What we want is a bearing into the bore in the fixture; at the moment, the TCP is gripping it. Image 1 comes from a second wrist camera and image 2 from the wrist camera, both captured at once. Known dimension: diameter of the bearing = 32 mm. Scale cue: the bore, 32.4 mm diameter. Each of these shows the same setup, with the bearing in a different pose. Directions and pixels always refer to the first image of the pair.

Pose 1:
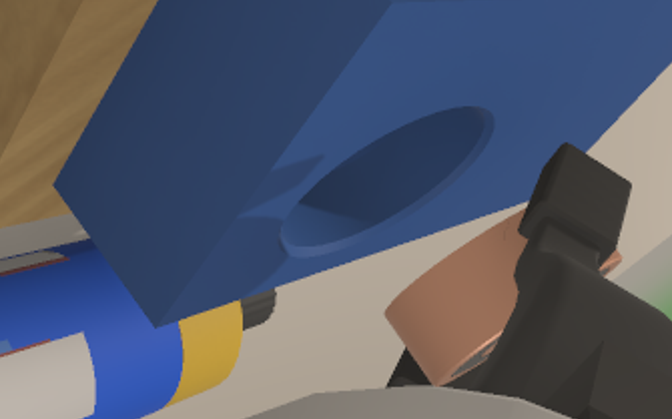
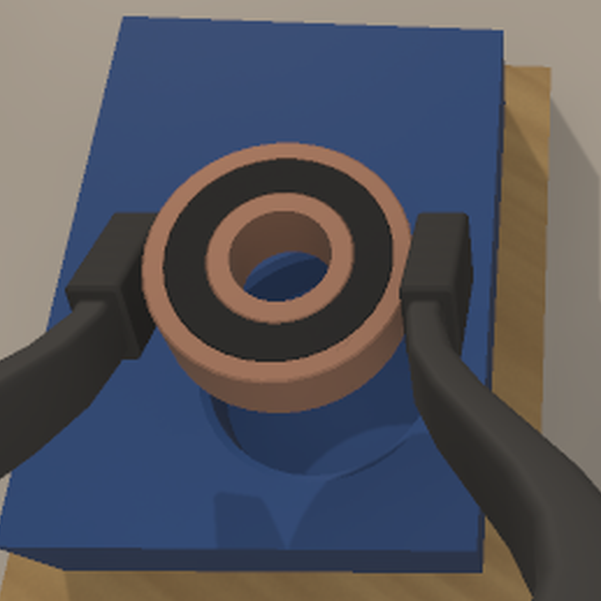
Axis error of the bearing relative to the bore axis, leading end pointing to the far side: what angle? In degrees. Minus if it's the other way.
-5

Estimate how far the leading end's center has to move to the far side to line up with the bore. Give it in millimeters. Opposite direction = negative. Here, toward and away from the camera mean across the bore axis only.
-1

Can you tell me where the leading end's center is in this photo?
(484, 253)

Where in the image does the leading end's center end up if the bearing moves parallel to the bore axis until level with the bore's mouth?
(420, 169)

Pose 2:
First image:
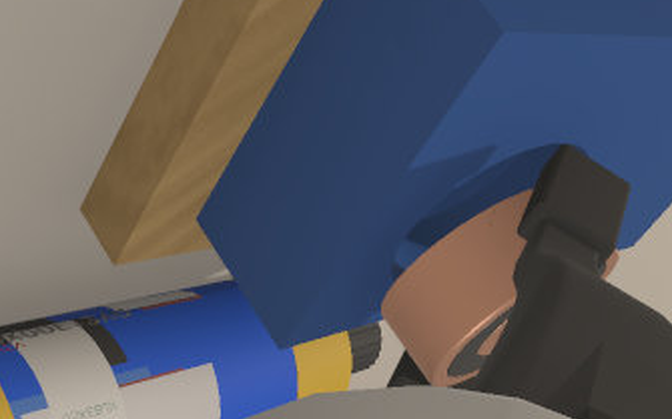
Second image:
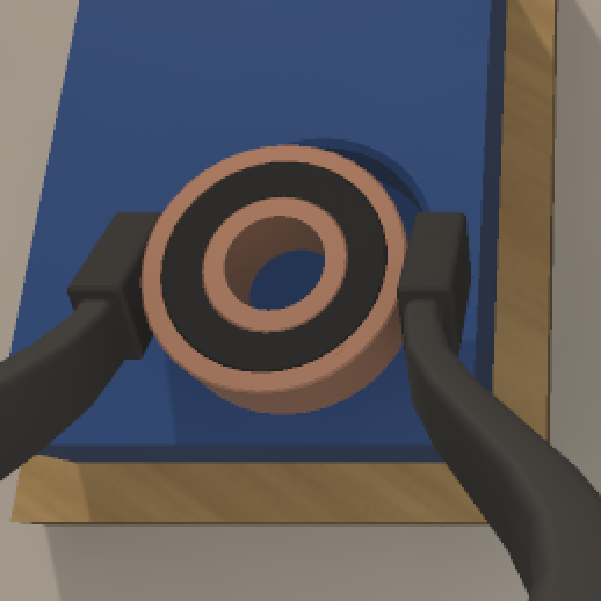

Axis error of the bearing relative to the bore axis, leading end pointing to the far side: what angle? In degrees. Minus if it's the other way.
-4

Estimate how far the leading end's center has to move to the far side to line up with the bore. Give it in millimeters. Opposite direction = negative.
5

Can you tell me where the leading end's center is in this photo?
(481, 252)

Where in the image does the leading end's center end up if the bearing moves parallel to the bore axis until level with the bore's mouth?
(461, 224)

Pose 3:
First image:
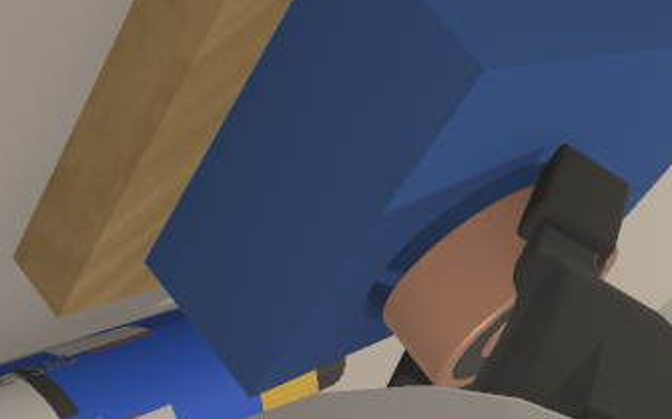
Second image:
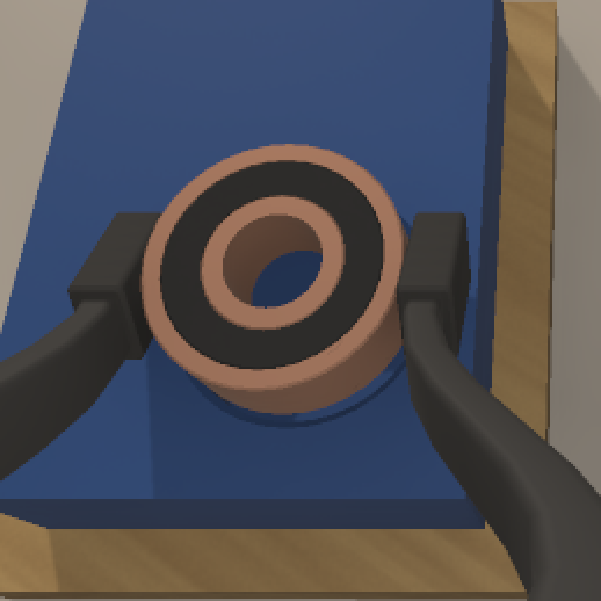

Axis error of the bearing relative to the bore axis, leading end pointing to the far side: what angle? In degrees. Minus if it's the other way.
1

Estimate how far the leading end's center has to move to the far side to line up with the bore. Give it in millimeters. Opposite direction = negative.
0

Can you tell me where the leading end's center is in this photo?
(480, 254)

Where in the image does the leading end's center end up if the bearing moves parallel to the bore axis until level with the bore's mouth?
(469, 241)
